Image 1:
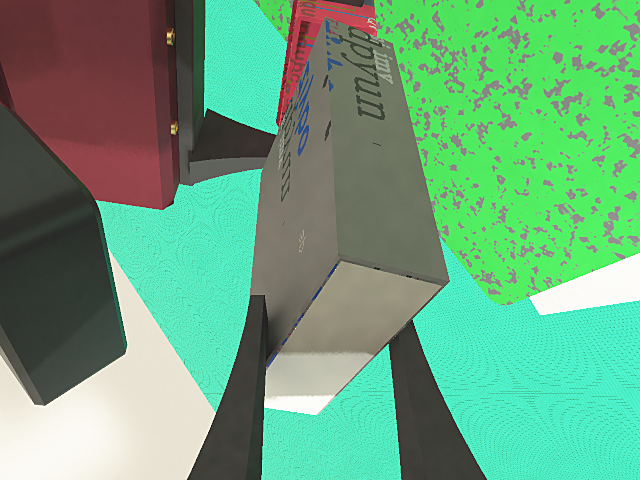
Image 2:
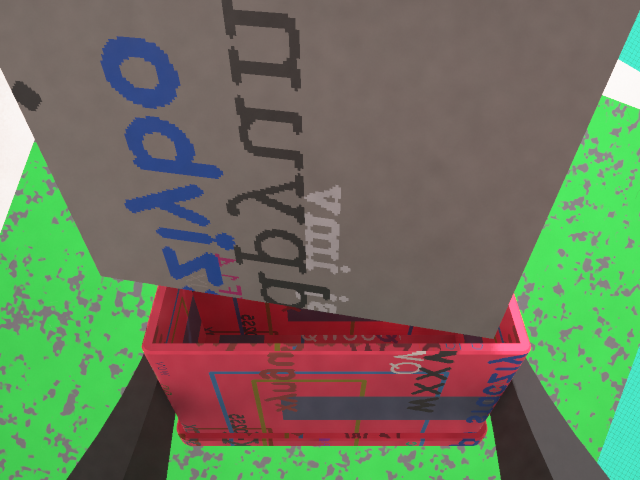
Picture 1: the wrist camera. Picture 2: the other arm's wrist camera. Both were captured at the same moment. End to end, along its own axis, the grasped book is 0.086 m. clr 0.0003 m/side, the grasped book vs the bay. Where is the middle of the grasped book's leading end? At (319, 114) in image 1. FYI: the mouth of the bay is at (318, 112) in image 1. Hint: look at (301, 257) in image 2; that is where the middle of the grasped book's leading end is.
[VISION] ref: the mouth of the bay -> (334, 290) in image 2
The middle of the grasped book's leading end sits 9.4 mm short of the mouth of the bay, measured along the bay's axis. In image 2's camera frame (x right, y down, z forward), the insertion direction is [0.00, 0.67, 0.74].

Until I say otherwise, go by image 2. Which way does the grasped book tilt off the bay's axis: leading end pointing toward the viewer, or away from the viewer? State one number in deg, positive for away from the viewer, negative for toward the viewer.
-2.8
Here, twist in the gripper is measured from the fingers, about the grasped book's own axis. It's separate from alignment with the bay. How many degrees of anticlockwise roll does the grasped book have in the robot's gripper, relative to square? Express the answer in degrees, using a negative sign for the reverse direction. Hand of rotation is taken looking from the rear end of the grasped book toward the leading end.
-21.8
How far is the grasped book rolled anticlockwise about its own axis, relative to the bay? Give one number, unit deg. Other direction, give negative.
-11.3
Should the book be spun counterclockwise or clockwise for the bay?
Counterclockwise
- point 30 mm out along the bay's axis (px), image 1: (314, 169)
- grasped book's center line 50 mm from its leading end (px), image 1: (322, 227)
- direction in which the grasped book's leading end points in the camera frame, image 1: [-0.01, -0.75, 0.66]
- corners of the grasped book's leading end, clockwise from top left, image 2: (157, 196), (485, 239), (490, 337), (104, 276)
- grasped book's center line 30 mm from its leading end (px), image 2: (294, 87)
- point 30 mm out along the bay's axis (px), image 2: (340, 155)
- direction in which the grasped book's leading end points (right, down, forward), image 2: [0.00, 0.70, 0.71]
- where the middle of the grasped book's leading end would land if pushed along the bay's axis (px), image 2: (302, 291)
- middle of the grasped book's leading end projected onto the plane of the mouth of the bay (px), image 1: (320, 98)
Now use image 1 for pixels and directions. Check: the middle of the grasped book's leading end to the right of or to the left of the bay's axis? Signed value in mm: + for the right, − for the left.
0.5
